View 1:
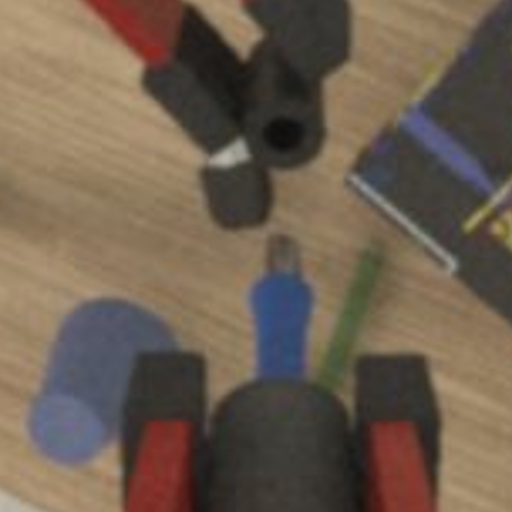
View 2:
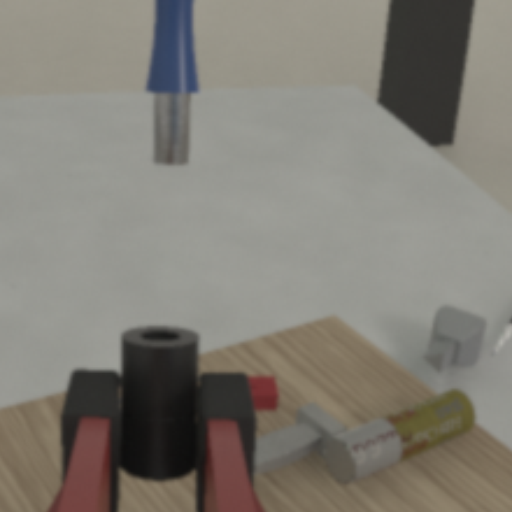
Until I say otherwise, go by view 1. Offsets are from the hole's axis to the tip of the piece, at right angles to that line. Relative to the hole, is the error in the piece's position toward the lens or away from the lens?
Away from the lens
